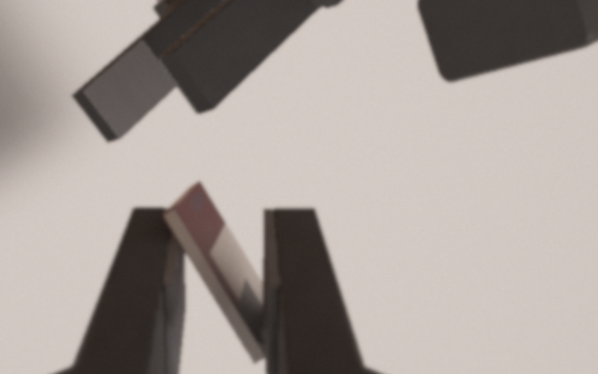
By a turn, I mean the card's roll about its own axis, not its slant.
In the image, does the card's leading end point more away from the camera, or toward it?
away

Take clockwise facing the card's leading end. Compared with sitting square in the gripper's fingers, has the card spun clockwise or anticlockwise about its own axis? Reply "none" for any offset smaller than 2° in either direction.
clockwise

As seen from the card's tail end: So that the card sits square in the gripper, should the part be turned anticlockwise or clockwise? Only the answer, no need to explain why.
clockwise
